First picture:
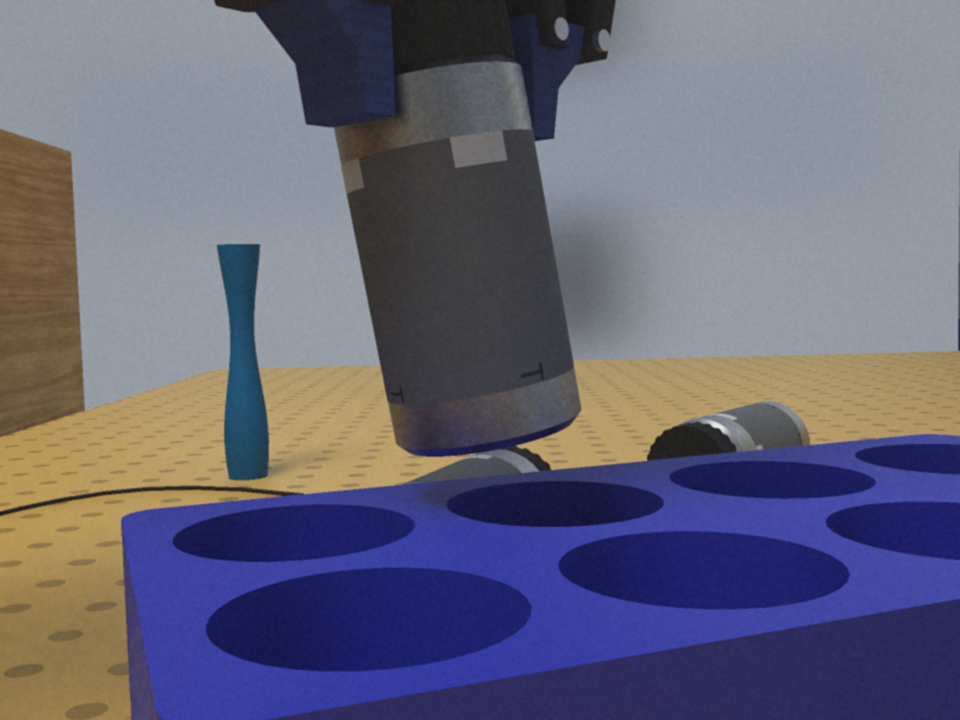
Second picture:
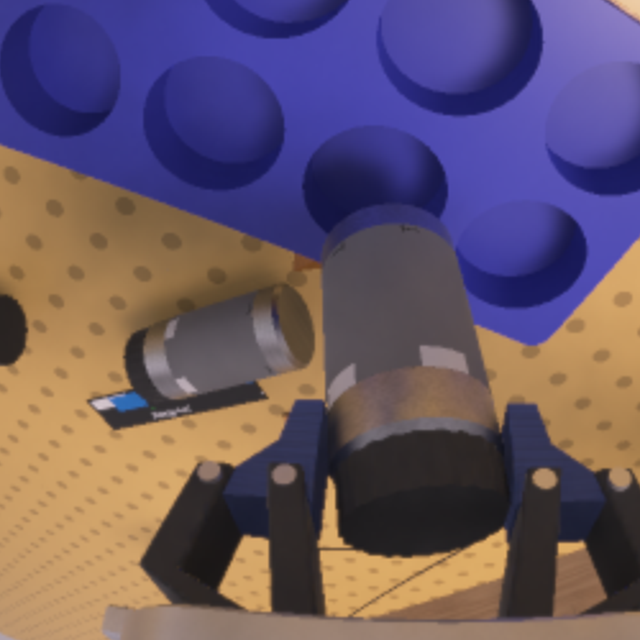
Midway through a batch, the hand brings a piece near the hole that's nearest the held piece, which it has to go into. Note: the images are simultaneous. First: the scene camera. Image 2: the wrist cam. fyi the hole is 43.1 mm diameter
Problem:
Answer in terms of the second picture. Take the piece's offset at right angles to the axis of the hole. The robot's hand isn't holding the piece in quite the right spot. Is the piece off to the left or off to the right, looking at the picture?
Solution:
It's off to the right.
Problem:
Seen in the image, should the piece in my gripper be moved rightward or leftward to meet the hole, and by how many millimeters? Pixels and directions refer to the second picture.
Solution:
Leftward, 5.5 mm
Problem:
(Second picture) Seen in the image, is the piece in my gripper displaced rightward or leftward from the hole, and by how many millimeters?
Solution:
Rightward, 5.5 mm
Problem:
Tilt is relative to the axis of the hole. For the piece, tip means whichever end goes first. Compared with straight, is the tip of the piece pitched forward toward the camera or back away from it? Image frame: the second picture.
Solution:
The tip is pitched forward toward the camera.
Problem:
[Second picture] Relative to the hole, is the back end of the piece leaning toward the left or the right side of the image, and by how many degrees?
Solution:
Toward the right side, 8 degrees
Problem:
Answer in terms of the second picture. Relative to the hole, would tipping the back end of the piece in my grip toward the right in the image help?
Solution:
No
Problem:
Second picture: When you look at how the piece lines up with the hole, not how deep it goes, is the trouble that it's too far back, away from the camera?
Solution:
Yes
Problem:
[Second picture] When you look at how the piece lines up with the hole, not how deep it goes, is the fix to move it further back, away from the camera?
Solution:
No
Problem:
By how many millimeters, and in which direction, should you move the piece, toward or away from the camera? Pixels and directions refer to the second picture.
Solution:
12.5 mm toward the camera
